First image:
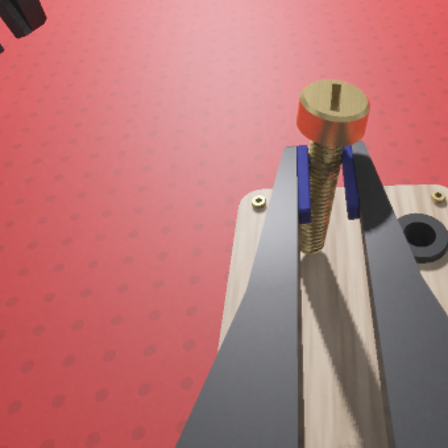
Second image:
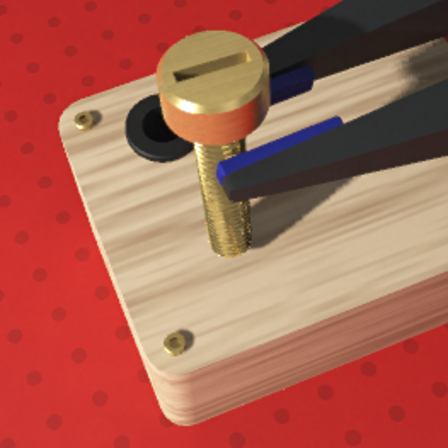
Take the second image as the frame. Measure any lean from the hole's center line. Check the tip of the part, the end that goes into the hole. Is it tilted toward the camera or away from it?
Toward the camera
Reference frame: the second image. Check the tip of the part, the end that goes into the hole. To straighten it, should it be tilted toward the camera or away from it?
Away from it
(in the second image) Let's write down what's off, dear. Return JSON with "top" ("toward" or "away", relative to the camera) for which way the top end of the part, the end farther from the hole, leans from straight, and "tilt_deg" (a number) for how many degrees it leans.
{"top": "away", "tilt_deg": 8}
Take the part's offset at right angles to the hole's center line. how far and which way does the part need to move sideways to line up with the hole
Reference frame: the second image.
11.7 mm left
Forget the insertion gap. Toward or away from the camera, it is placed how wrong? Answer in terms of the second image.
Too much toward the camera
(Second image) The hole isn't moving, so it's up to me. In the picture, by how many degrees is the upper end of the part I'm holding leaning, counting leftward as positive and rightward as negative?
4°
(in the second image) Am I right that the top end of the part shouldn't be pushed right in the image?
No
